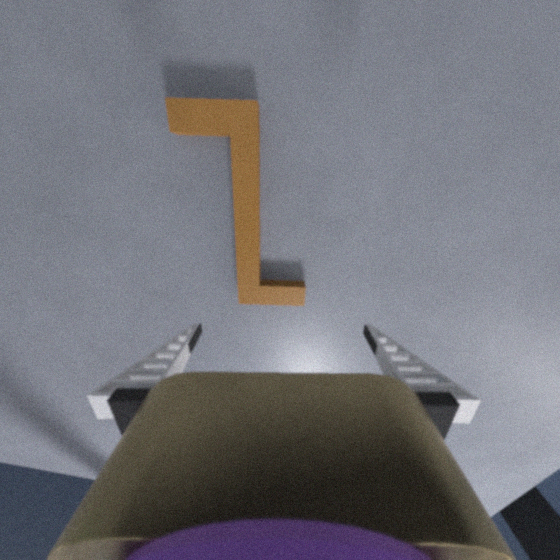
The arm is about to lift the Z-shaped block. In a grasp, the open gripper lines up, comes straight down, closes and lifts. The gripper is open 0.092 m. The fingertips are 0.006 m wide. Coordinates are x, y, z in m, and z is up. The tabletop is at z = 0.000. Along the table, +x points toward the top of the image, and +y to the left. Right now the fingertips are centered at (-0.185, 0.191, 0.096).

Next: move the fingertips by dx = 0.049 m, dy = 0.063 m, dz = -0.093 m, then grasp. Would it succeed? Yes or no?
Yes
